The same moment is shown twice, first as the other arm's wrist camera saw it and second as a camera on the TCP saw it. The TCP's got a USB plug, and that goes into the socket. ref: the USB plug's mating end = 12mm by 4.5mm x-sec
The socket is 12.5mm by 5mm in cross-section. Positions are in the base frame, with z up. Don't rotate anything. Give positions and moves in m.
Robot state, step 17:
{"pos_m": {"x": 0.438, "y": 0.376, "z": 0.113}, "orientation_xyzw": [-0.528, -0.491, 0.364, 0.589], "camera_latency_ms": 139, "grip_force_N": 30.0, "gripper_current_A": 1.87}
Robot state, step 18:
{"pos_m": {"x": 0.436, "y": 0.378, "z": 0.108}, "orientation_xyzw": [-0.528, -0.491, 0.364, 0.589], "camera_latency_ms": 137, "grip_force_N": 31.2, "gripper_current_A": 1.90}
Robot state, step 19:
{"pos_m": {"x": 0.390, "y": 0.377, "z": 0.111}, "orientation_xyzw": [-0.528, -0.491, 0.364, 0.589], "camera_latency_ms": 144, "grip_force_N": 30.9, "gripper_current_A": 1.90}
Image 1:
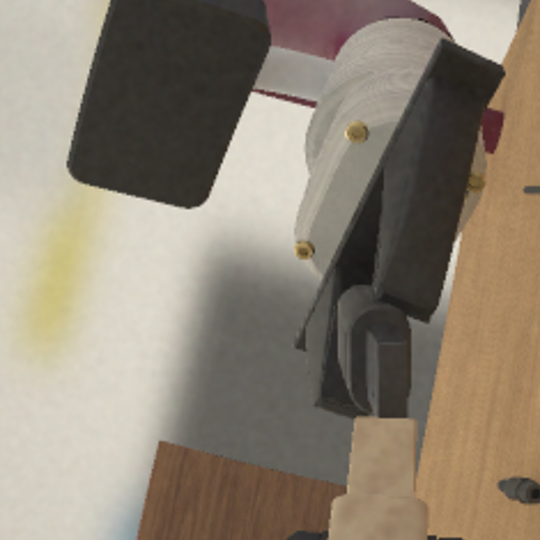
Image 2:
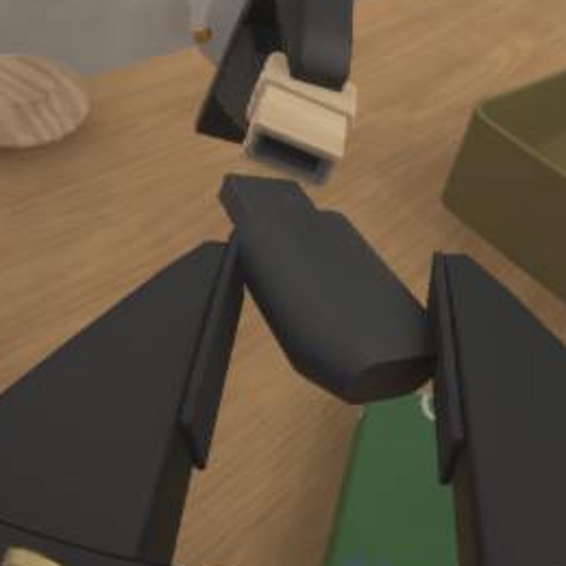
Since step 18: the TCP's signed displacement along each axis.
{"x": -0.046, "y": -0.001, "z": 0.003}
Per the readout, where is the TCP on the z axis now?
0.111
